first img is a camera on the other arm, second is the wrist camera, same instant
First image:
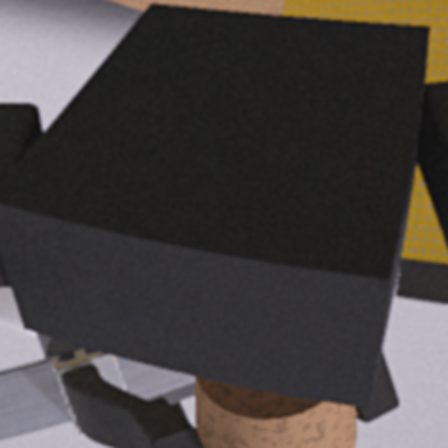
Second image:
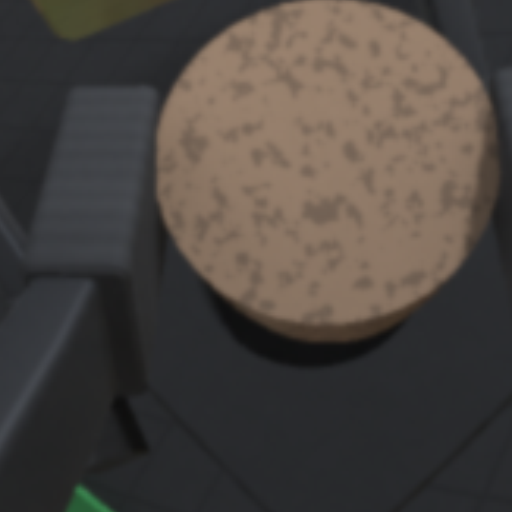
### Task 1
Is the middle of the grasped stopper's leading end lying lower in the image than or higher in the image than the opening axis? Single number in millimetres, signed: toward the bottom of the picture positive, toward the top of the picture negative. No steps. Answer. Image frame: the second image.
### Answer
+0.6
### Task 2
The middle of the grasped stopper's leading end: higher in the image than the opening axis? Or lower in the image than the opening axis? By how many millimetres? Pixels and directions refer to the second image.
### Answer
lower, 0.6 mm
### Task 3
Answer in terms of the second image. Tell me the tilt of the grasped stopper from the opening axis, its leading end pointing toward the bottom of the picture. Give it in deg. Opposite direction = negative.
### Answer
+5
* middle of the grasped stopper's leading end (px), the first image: (271, 361)
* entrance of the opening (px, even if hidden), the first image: (257, 265)
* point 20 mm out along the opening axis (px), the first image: (258, 340)
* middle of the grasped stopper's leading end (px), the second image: (329, 220)
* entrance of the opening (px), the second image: (311, 253)
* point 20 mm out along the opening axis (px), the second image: (306, 229)
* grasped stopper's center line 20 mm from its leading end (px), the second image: (327, 168)
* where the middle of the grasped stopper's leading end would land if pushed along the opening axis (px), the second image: (334, 256)
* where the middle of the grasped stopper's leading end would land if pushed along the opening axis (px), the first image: (272, 256)
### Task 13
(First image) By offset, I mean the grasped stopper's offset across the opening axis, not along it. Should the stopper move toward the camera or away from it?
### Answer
toward
